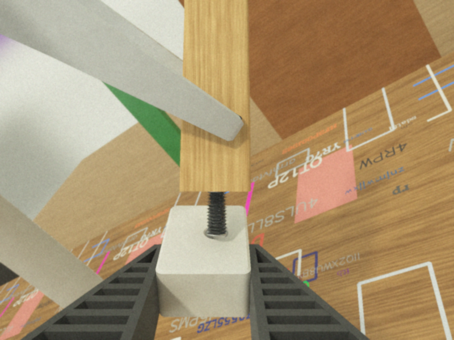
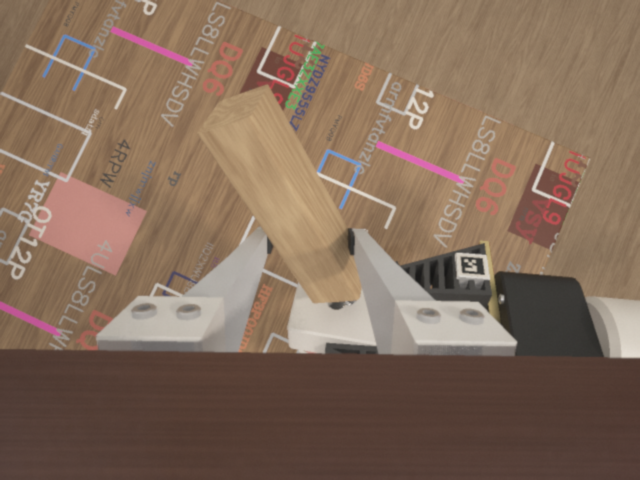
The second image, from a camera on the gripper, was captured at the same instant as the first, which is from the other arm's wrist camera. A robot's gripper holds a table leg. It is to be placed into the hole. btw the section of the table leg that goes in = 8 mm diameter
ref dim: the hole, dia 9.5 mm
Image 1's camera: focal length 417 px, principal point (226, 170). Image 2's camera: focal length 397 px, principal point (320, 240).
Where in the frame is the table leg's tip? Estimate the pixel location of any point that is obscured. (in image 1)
(216, 234)
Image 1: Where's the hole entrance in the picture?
(216, 232)
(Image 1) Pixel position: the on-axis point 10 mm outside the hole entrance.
(216, 210)
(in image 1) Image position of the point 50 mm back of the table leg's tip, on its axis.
(217, 104)
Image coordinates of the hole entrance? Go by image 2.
(336, 301)
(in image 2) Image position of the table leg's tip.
(350, 299)
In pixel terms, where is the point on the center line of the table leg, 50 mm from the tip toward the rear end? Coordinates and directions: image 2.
(312, 236)
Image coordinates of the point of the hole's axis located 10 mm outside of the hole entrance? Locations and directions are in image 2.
(337, 291)
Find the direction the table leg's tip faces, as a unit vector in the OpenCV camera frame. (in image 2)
[0.40, 0.66, 0.64]
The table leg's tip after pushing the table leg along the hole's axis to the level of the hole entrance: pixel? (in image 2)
(350, 303)
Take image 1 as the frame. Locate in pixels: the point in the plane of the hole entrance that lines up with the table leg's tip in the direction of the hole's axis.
(216, 242)
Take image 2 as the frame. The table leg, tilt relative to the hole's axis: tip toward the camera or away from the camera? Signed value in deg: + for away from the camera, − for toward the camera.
-1
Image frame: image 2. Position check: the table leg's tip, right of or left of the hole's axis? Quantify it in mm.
right, 8 mm
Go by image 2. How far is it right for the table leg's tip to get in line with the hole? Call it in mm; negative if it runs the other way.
-8
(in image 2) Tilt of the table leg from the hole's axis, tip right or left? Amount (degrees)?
right, 26°
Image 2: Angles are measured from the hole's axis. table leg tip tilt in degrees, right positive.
26
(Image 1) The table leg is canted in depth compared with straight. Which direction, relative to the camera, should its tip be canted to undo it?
Away from the camera
